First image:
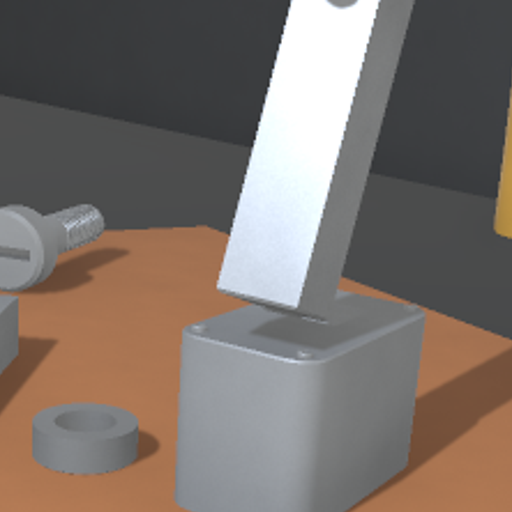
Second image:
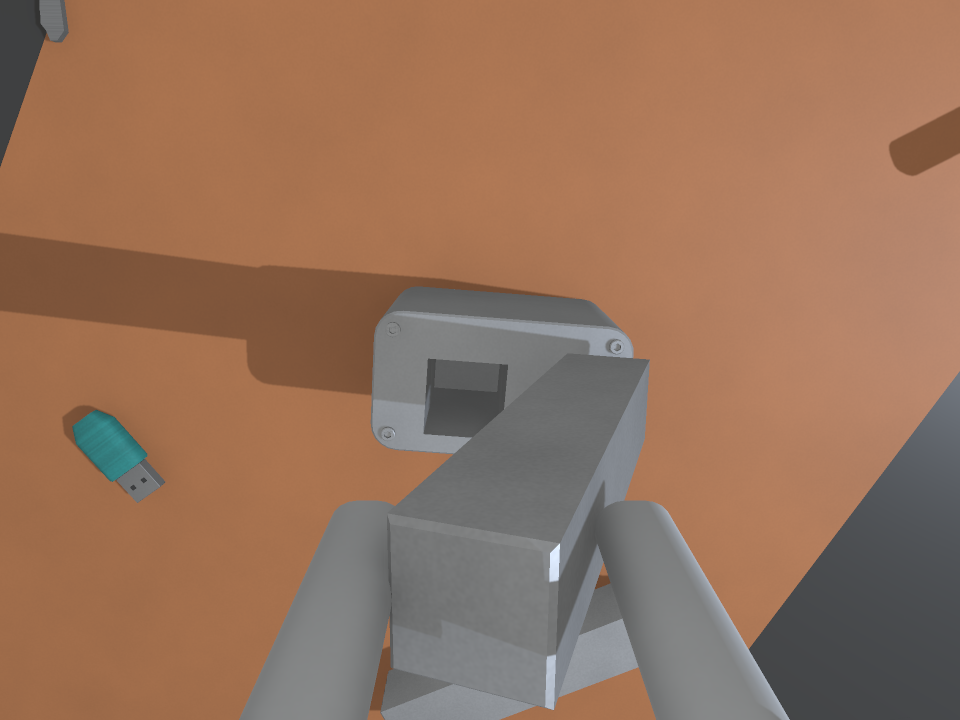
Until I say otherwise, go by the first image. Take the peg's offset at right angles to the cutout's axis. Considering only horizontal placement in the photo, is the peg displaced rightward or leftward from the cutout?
It's displaced leftward.
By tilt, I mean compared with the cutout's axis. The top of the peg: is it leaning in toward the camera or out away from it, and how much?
Out away from the camera, 17 degrees
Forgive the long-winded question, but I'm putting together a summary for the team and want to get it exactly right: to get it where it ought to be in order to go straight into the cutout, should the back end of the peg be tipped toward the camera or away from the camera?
Toward
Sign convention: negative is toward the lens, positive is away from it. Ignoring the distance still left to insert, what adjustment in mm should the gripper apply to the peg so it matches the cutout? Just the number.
38.1
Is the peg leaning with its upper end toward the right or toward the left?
Its upper end is leaning toward the right.
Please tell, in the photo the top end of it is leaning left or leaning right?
right
